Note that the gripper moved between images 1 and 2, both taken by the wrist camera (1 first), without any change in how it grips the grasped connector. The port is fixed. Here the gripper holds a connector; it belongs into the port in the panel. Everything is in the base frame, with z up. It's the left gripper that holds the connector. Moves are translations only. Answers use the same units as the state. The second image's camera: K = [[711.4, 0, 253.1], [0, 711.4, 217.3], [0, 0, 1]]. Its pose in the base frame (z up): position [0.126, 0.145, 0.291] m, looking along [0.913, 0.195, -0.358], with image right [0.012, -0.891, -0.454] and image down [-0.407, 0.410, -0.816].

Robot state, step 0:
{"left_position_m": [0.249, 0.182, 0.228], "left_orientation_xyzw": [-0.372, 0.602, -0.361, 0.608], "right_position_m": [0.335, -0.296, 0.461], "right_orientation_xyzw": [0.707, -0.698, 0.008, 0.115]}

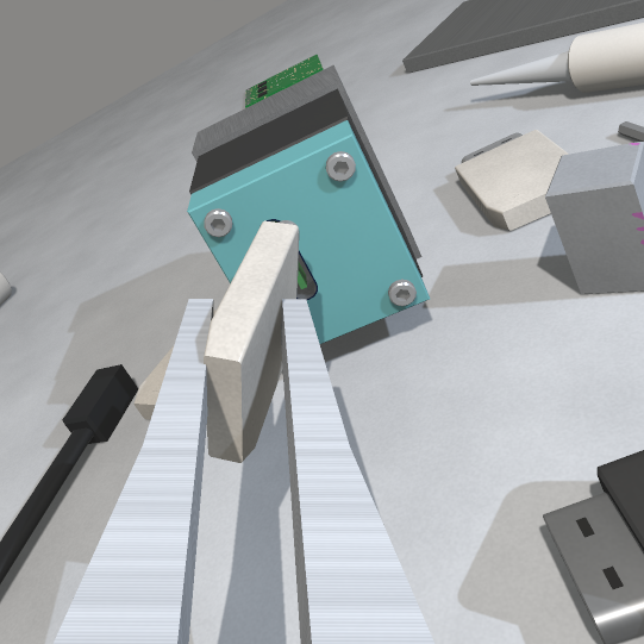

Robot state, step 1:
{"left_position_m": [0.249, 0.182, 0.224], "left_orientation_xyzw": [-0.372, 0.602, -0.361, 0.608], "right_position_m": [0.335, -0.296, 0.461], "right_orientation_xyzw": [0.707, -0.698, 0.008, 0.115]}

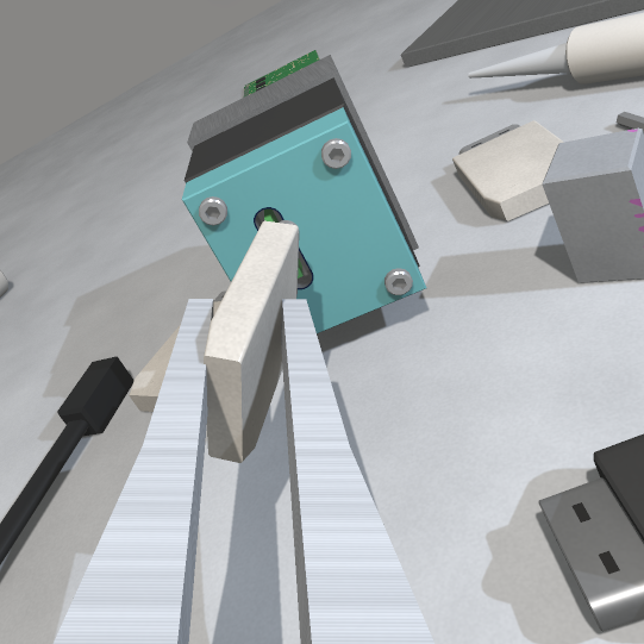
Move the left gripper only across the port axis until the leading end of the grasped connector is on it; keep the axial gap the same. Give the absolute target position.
[0.249, 0.183, 0.223]
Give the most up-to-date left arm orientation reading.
[-0.372, 0.602, -0.361, 0.608]
